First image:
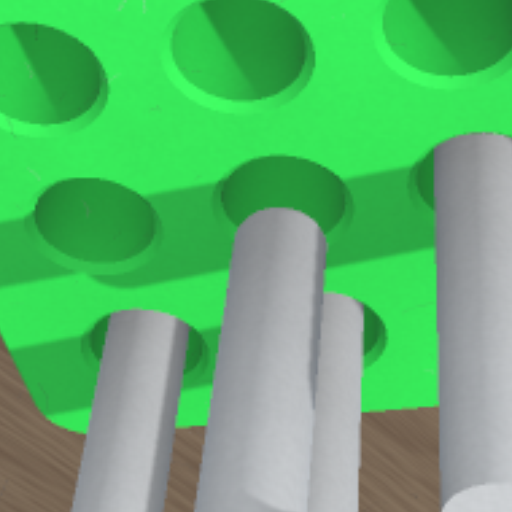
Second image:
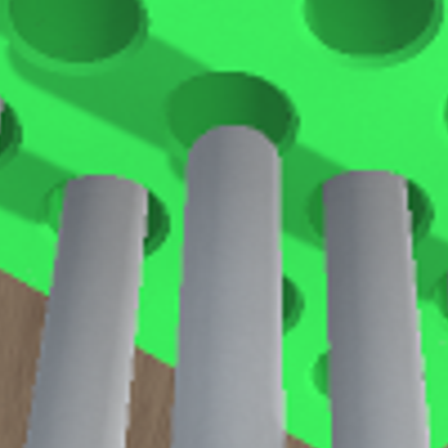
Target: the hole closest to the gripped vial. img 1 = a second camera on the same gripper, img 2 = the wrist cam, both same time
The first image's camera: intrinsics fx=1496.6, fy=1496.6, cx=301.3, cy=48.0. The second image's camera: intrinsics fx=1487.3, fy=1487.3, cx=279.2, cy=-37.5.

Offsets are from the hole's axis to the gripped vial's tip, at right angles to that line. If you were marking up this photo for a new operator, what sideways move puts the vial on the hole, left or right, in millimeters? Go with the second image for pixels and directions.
Left, 0.7 mm
